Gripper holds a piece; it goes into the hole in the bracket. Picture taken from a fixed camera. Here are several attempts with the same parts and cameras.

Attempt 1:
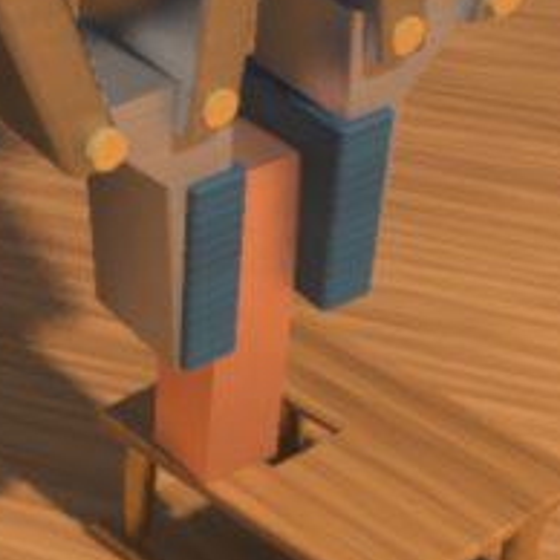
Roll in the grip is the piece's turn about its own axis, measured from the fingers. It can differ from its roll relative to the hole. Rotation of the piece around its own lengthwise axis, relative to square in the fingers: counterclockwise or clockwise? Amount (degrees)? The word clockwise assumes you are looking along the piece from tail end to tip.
counterclockwise, 1 deg
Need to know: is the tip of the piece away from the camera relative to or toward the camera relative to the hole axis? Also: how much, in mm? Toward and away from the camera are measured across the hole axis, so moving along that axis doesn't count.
toward, 8.1 mm
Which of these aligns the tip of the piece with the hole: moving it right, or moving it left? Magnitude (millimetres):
right, 8.0 mm
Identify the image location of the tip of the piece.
x=214, y=447
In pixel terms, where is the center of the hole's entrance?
x=272, y=423
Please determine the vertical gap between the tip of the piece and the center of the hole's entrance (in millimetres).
0.4 mm

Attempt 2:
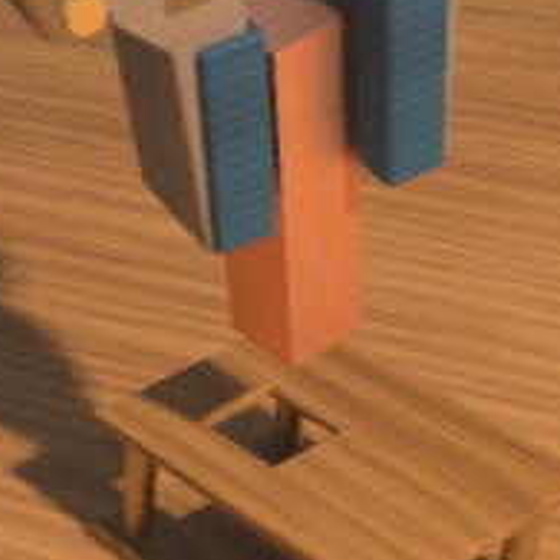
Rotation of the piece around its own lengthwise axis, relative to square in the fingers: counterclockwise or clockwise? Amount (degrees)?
counterclockwise, 13 deg
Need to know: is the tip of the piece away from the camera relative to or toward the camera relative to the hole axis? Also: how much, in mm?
toward, 5.6 mm
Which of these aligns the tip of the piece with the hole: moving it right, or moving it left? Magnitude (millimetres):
left, 1.6 mm
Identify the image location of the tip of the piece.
x=296, y=327
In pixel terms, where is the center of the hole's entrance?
x=272, y=423
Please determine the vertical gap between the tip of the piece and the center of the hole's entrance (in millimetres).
20.7 mm

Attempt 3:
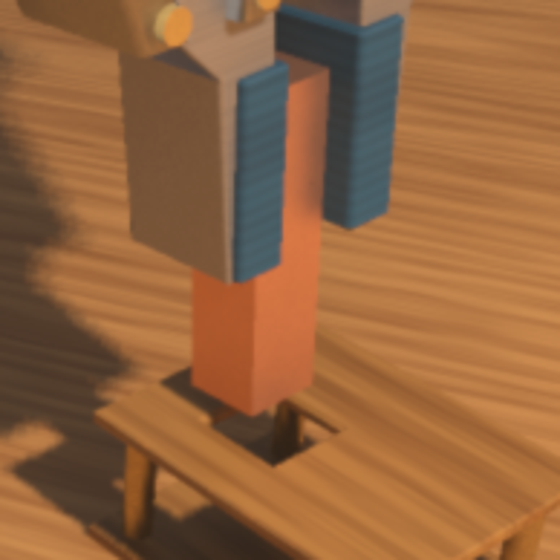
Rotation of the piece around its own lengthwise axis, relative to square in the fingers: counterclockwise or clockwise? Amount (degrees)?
0 deg
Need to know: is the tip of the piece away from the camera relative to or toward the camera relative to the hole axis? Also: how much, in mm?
away, 3.4 mm
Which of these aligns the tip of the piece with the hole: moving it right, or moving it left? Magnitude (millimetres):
right, 3.8 mm
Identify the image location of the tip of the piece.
x=251, y=384
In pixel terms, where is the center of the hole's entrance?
x=272, y=423
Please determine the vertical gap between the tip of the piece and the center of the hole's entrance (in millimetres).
4.4 mm

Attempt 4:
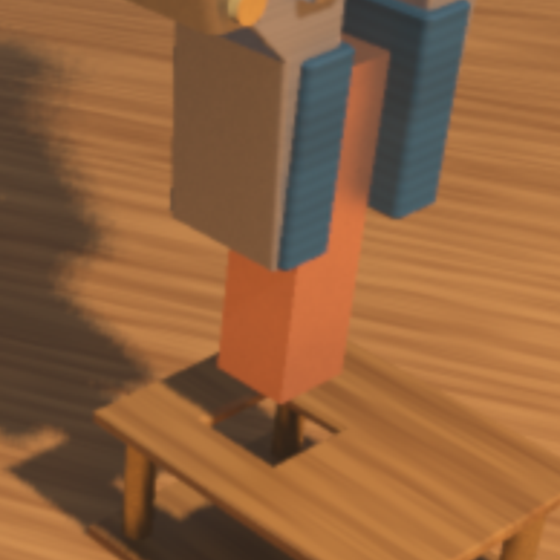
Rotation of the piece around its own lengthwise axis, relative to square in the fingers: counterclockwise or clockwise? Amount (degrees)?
0 deg
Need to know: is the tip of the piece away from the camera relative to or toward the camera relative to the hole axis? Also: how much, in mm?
0.0 mm
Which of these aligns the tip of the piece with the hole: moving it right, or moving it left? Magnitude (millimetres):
0.0 mm
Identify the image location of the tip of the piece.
x=279, y=370
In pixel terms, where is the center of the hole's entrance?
x=272, y=423
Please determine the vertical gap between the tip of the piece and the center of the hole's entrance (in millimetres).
9.6 mm

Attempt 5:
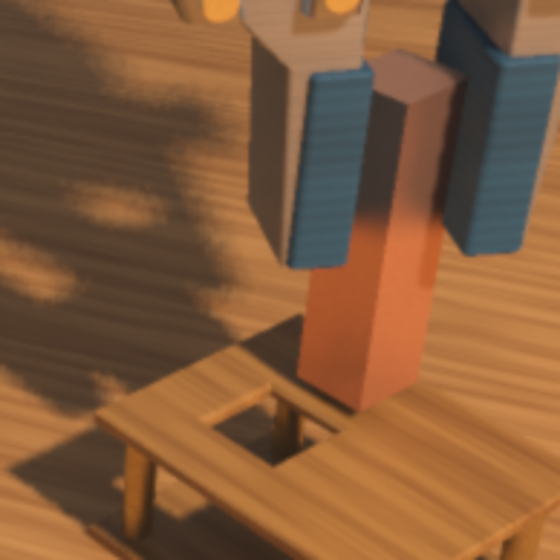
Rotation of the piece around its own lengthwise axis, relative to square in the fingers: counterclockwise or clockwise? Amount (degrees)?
counterclockwise, 31 deg
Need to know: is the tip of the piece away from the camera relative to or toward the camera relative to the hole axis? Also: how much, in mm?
away, 11.4 mm
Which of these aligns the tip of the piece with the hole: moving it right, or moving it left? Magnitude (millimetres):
left, 11.3 mm
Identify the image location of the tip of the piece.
x=356, y=378
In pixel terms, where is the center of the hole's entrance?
x=272, y=423
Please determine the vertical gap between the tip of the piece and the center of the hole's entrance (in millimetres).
2.1 mm

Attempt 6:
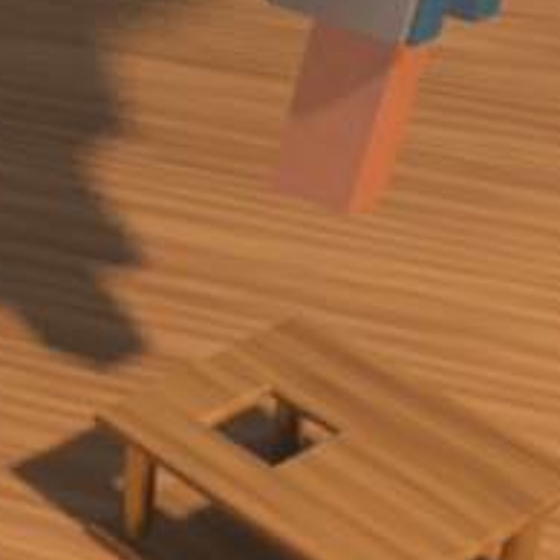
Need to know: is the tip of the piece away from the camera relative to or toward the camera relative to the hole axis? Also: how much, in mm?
away, 15.1 mm
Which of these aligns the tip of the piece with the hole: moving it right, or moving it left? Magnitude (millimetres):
left, 3.3 mm
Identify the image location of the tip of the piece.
x=325, y=192
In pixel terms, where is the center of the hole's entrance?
x=272, y=423
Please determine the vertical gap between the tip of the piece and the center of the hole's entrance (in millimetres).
31.1 mm
